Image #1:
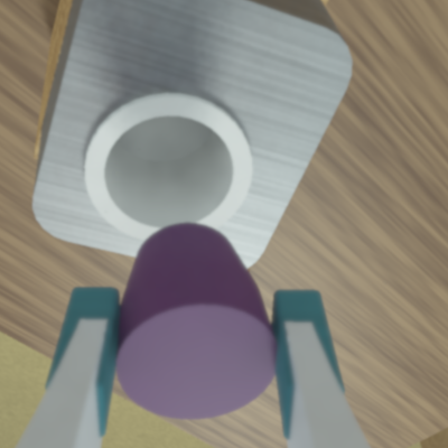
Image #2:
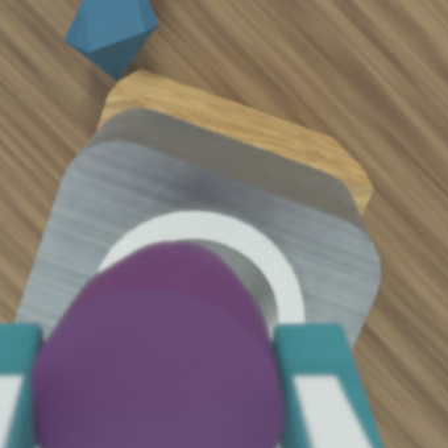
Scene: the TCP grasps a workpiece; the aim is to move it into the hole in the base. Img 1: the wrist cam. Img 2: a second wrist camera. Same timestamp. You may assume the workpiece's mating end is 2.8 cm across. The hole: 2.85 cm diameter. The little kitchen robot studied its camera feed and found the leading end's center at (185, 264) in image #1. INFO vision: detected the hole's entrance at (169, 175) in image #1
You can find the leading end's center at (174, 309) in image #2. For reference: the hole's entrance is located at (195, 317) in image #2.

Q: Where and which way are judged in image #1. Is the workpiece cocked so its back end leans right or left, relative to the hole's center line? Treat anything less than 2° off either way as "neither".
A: neither
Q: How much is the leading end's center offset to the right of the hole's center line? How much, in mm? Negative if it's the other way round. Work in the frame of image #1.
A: 1.2
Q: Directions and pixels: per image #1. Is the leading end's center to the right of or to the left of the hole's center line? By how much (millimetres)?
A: Right, 1.2 mm
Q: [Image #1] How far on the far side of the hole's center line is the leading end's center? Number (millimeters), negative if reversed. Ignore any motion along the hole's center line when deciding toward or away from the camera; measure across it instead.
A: 9.8
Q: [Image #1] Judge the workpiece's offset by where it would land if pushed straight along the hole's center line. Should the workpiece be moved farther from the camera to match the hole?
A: No
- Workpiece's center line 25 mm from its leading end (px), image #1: (195, 347)
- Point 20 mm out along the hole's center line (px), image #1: (175, 228)
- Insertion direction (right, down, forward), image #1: [-0.09, -0.68, 0.73]
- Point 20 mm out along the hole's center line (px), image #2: (187, 371)
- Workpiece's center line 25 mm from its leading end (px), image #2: (157, 389)
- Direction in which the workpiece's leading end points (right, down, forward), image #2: [0.10, -0.22, 0.97]
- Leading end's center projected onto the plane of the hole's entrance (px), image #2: (183, 263)
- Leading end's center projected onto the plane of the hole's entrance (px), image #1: (179, 211)
